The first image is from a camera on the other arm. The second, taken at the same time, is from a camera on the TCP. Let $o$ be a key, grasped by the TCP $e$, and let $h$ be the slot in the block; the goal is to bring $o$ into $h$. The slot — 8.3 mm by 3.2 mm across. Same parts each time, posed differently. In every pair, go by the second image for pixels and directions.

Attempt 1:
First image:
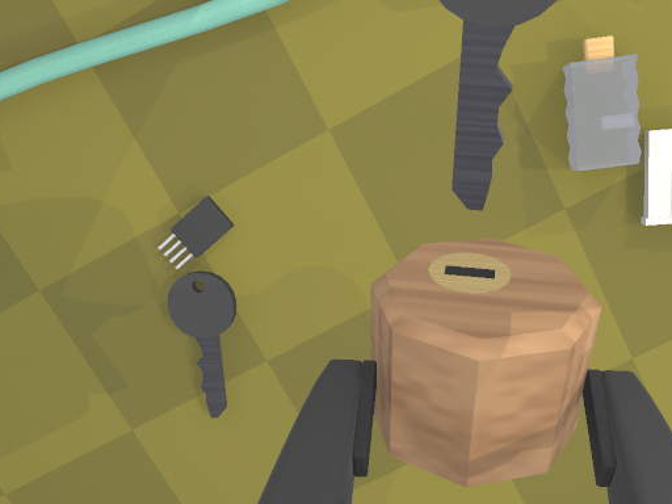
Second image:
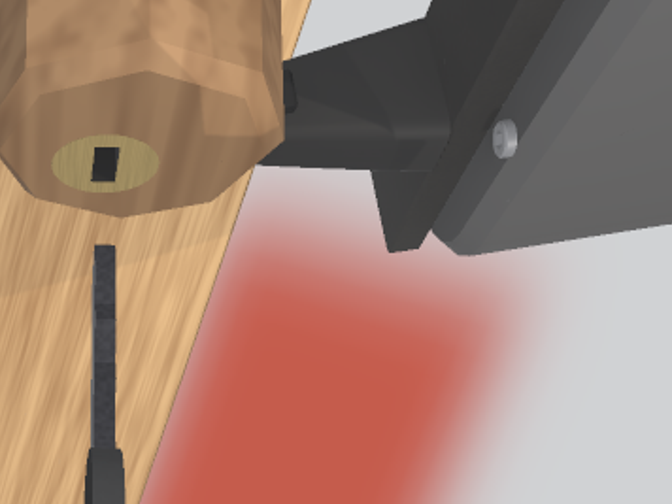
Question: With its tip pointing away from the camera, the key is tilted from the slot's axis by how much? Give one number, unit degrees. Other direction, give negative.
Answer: 0

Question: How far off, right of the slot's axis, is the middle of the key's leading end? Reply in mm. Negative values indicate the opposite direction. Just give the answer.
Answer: 0.0

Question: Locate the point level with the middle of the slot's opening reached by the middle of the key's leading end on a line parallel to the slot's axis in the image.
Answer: (105, 164)

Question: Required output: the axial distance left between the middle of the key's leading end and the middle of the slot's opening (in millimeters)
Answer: 11.6

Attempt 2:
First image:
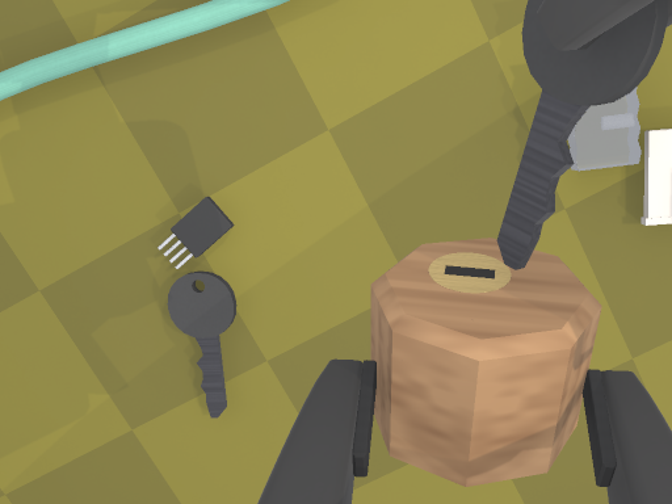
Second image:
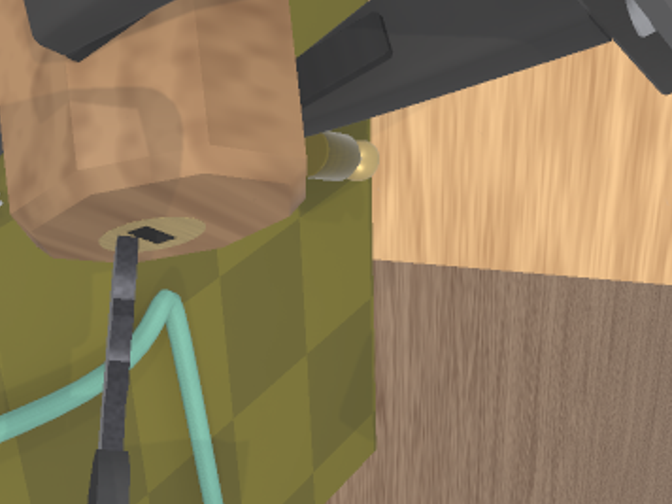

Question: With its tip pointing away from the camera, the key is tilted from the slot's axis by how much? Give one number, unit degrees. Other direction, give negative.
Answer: 6

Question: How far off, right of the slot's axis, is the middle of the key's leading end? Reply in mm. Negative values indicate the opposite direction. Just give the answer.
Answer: -3.1

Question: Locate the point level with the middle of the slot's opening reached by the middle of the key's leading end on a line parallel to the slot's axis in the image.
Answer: (125, 223)

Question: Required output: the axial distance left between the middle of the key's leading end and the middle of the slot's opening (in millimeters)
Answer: 2.1

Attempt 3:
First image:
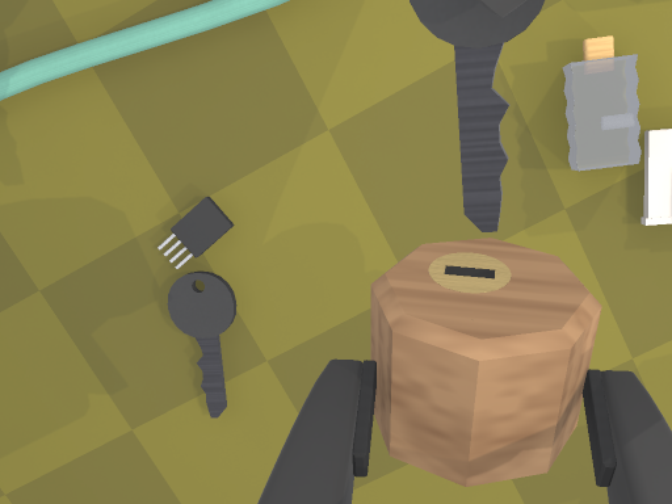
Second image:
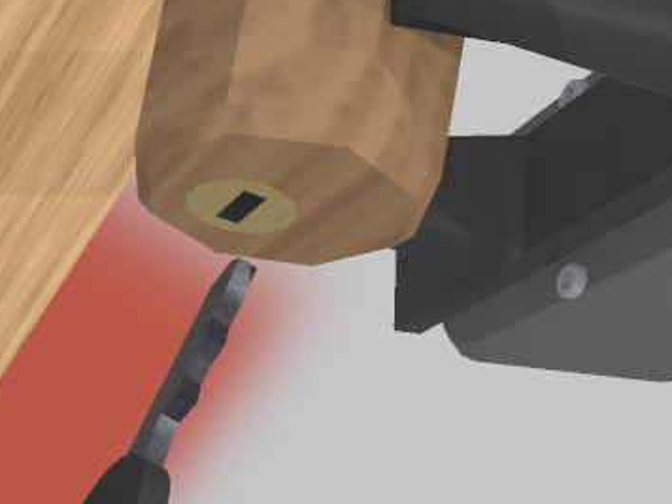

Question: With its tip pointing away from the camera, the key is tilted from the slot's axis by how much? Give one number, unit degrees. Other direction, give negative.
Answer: -3

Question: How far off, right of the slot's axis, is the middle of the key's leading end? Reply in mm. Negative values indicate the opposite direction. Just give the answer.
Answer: 1.7

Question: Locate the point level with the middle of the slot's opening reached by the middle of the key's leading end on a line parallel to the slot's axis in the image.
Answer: (256, 201)

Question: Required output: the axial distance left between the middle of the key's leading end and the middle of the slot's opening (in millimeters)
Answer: 8.2

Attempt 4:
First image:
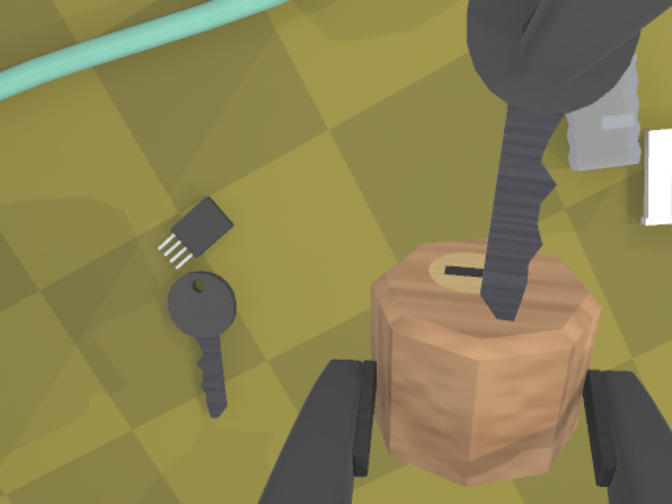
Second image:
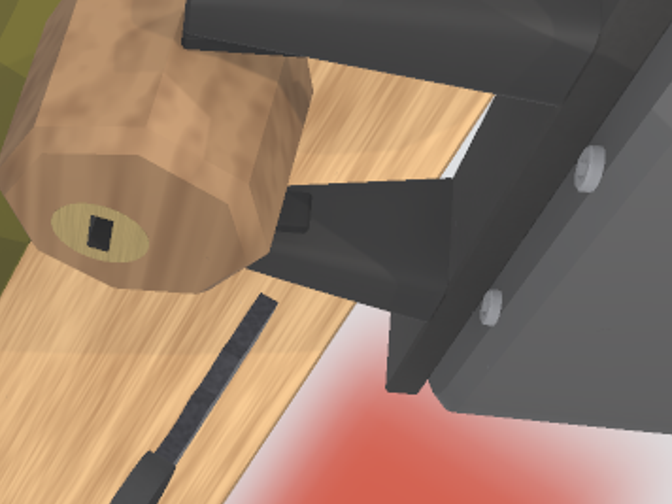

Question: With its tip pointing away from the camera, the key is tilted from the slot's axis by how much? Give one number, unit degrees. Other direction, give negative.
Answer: 3

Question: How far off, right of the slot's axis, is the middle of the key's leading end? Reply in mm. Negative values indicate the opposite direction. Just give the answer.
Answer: 23.6

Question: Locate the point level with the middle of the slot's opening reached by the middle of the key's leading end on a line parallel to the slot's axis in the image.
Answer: (279, 258)

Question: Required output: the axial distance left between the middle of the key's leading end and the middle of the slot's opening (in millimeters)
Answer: 6.3
